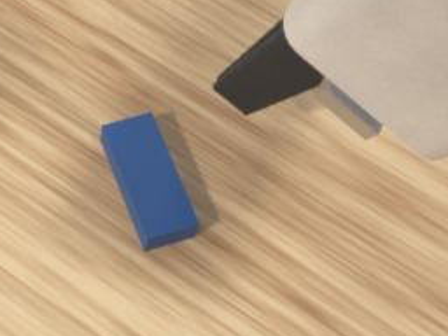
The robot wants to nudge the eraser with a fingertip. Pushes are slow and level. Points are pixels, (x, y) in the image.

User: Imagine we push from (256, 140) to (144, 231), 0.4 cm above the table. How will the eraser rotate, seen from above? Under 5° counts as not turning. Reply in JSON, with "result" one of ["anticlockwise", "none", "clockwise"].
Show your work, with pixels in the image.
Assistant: In the image, it goes mostly left.
The center of mass is at (148, 180).
The push's line passes below the center of mass.
Pushing left, below the center of mass, turns it clockwise.
Answer: {"result": "clockwise"}
